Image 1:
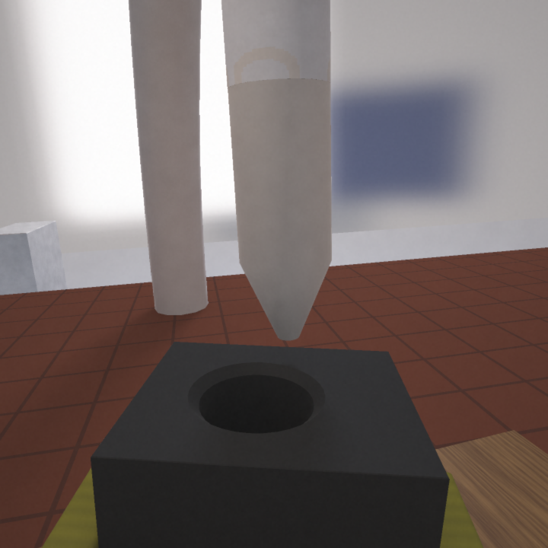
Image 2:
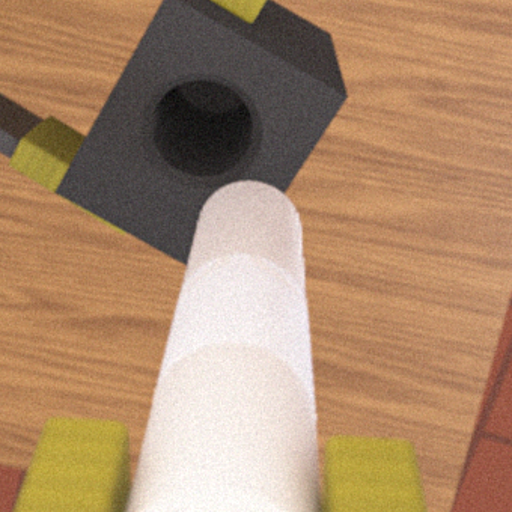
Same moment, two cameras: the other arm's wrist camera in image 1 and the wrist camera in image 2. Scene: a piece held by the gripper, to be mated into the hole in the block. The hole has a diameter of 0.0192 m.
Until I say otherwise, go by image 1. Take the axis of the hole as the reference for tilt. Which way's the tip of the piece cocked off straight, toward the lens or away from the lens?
Away
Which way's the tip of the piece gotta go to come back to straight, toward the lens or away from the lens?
Toward
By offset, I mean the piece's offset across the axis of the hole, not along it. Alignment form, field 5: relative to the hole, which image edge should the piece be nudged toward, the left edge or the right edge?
Left edge
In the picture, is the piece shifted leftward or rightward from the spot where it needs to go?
It's shifted rightward.
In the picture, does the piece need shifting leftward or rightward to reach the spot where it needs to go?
It needs shifting leftward.
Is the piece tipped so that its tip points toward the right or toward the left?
Its tip points toward the right.
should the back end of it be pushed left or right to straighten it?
right
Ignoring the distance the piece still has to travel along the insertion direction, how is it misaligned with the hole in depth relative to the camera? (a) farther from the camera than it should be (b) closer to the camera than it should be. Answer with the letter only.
a
